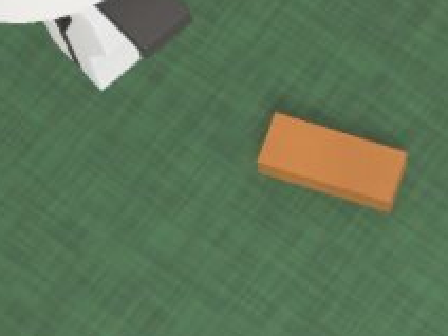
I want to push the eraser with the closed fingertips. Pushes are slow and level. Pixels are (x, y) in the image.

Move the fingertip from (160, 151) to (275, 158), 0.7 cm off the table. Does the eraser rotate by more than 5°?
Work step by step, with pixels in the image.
In the image, it goes mostly right.
The center of mass is at (332, 162).
The push's line passes through the center of mass.
Pushing right, through the center of mass, slides it with almost no turn.
Answer: No
